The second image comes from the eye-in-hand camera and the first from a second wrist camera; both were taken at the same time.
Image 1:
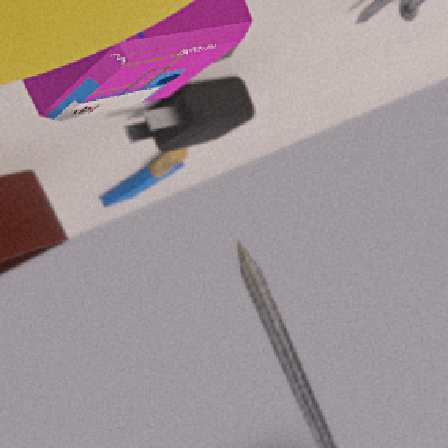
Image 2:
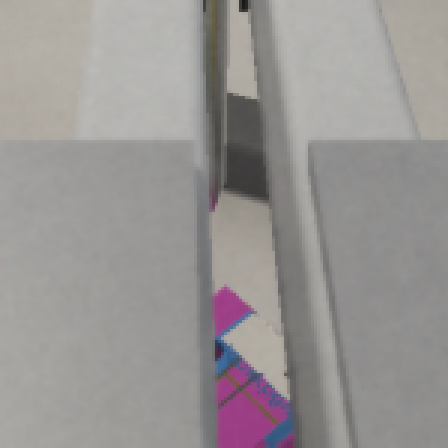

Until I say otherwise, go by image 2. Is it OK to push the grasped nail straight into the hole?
Yes. It's lined up and straight, so slide it straight in.
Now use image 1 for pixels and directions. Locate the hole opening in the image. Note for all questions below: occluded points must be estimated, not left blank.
[167, 79]
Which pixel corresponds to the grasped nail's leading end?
[237, 240]
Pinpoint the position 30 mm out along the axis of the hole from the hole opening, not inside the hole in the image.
[243, 254]
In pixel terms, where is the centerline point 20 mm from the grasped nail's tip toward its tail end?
[282, 344]
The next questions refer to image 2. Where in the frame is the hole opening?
[209, 350]
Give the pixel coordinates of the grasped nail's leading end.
[211, 211]
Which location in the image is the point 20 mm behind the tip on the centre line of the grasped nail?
[213, 99]
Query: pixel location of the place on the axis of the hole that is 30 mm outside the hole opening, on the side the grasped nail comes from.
[211, 196]
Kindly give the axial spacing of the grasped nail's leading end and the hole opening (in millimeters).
27.4
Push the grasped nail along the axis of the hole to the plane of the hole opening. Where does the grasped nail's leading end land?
[210, 350]
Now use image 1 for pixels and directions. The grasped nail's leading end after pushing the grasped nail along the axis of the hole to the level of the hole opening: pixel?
[167, 79]
